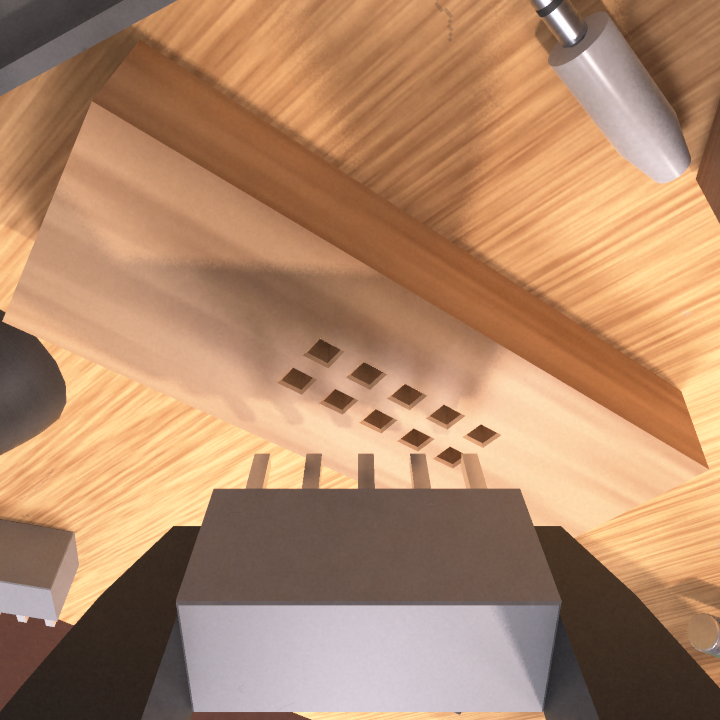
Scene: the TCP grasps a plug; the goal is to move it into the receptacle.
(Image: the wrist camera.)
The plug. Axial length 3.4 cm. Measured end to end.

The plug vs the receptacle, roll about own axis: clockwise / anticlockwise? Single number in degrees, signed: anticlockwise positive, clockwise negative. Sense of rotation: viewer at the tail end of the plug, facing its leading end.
+35

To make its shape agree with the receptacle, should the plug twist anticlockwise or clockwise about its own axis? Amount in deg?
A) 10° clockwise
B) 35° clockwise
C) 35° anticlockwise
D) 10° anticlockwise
B

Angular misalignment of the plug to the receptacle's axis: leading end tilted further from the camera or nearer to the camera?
further

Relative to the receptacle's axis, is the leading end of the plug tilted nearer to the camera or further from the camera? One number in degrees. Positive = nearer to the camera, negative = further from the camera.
-21

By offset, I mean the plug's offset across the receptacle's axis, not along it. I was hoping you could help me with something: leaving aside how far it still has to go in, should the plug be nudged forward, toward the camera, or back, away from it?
forward

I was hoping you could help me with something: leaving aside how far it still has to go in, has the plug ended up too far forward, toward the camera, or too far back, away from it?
back

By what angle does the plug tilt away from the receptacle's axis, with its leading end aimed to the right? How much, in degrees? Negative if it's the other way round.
-3

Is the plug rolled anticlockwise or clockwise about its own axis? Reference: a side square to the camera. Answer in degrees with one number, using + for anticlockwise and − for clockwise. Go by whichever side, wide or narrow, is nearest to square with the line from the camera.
-1
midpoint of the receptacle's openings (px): (392, 409)
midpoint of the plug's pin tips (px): (365, 481)
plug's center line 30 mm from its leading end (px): (367, 629)
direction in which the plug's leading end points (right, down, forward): [0.00, -0.42, 0.91]
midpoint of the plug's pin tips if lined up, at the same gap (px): (389, 466)
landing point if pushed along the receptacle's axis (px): (369, 424)
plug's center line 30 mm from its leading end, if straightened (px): (351, 680)
